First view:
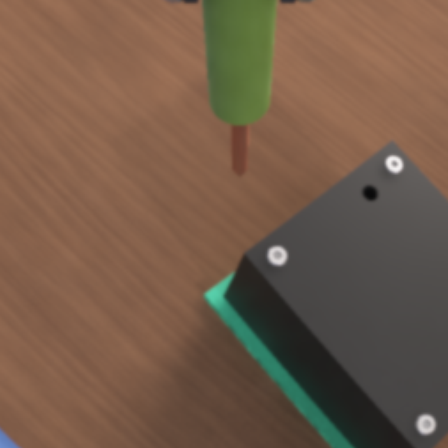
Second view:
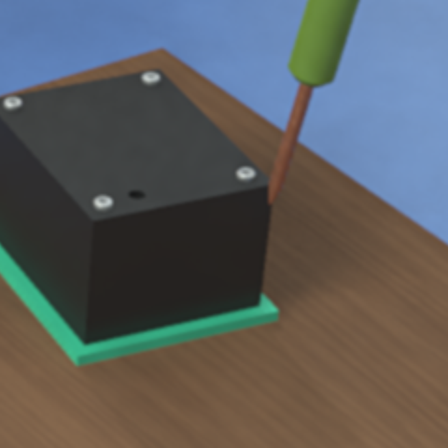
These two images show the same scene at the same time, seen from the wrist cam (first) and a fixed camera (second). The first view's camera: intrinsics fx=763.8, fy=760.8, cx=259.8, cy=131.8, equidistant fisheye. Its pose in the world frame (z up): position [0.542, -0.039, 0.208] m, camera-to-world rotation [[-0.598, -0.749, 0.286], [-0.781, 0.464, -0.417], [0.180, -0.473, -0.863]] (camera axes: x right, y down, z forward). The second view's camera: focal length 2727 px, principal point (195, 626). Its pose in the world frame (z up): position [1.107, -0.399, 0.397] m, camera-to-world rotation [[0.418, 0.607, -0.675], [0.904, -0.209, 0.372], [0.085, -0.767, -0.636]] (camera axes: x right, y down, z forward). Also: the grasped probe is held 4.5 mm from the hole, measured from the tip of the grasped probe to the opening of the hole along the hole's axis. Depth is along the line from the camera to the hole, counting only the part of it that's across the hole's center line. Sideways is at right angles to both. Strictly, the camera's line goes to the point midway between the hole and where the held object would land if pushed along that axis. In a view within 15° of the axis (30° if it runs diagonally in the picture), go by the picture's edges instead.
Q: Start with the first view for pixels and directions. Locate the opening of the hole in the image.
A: (370, 193)

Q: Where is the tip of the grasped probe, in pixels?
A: (239, 176)

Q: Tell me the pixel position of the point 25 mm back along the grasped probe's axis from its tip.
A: (239, 128)

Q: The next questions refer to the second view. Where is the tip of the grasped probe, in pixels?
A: (270, 204)

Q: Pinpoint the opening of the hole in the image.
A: (136, 194)

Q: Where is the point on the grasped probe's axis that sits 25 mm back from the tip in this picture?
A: (296, 118)

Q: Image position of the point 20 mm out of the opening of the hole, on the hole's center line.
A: (142, 124)

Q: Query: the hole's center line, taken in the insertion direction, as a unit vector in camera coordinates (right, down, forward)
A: [-0.08, 0.77, 0.64]

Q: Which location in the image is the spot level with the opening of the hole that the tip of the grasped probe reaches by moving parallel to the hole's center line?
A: (268, 219)

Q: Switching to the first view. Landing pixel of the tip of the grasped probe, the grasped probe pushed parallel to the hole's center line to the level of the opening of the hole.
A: (237, 184)

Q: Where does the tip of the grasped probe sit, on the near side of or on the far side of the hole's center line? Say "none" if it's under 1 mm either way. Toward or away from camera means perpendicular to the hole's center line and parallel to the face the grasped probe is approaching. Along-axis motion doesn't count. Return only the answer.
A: Near side

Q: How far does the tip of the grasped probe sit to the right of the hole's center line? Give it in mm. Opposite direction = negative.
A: -29.9

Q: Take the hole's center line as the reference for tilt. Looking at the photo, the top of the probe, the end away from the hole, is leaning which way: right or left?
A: left

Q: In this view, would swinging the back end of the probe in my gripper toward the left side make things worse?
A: Yes

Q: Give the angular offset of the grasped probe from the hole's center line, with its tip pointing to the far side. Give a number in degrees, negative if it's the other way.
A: 6

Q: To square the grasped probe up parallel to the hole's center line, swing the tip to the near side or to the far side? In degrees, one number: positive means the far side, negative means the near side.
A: -6
